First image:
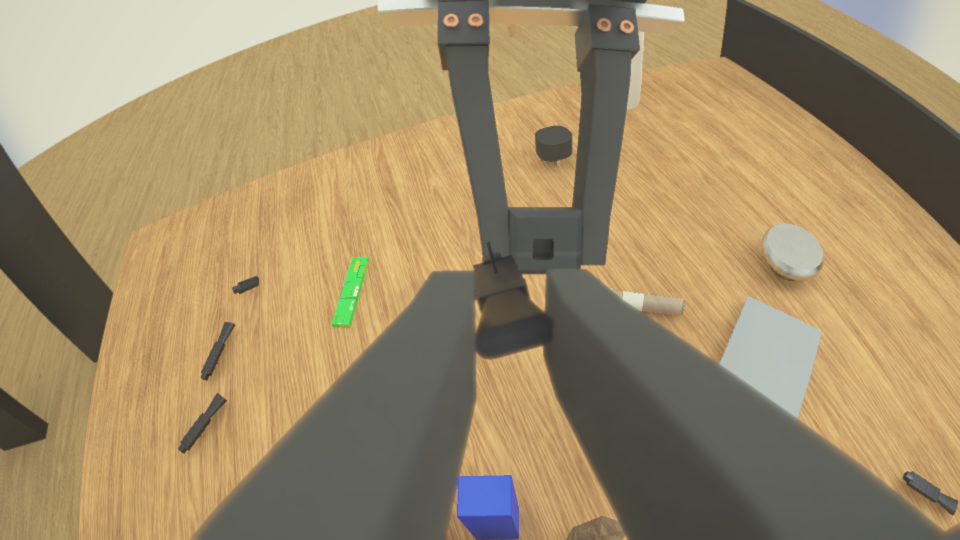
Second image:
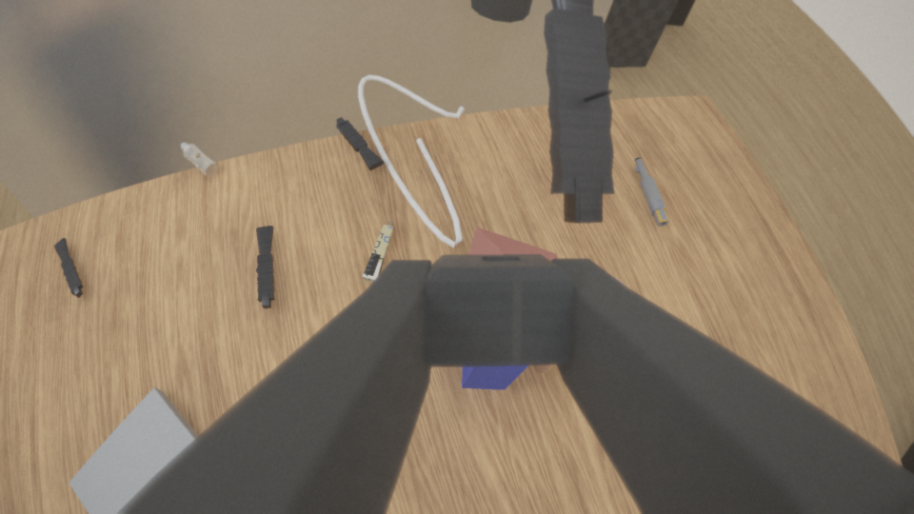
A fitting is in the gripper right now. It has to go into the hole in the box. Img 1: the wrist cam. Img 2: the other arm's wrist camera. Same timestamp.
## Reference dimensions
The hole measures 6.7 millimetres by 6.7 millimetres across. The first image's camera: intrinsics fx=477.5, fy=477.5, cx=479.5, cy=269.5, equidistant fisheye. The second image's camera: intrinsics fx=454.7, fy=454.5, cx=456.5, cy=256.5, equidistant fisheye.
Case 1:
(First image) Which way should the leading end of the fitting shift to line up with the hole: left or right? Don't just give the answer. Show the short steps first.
Tip at (493, 263), hole at (543, 249)
Gap along the axis ≈ 6.4 mm
Pushed straight in, it lands at (492, 259)
Its miss has a component of 50.9 px left
Scale that way ≈ 3.18 px/mm
Offset = 50.9 / 3.18 = 16.0 mm
=> Right
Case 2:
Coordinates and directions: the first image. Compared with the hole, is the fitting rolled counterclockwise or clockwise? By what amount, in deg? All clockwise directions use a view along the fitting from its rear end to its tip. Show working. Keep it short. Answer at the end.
Across its tip, its midline runs from (483, 266) to (502, 260)
Matched to the hole, that would run from (483, 263) to (503, 263)
So it's rolled about 14° counterclockwise
=> Counterclockwise, 14 degrees
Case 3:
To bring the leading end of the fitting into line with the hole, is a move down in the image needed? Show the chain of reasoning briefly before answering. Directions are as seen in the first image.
Tip at (493, 263), hole at (543, 249)
Gap along the axis ≈ 6.4 mm
Pushed straight in, it lands at (492, 259)
Its miss has a component of 9.8 px down in the image
Scale that way ≈ 3.14 px/mm
Offset = 9.8 / 3.14 = 3.1 mm
=> No
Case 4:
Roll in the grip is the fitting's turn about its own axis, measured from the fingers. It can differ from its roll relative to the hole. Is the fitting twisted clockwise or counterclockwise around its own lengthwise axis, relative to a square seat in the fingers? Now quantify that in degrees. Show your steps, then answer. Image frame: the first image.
Across its tip, its midline runs from (483, 266) to (502, 260)
Square in the fingers, that would run from (483, 263) to (503, 263)
So it's rolled about 14° counterclockwise
=> Counterclockwise, 14 degrees
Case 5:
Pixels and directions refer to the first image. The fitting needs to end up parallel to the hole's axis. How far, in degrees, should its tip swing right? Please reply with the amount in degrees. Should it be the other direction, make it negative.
1
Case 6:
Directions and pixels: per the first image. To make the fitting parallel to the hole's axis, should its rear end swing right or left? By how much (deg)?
Left, 1 degree
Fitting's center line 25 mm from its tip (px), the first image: (499, 282)
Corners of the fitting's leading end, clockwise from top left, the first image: (481, 256), (500, 251), (505, 270), (486, 275)
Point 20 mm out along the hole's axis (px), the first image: (553, 262)
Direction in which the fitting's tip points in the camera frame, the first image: [-0.03, -0.21, 0.98]
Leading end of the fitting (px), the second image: (583, 222)
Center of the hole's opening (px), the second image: (500, 258)
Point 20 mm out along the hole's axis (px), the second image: (500, 147)
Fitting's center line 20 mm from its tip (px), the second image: (580, 117)
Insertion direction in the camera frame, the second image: [0.01, 0.99, 0.12]
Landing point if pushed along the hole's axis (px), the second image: (582, 255)
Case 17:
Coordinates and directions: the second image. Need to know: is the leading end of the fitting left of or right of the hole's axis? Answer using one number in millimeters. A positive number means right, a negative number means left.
15.2
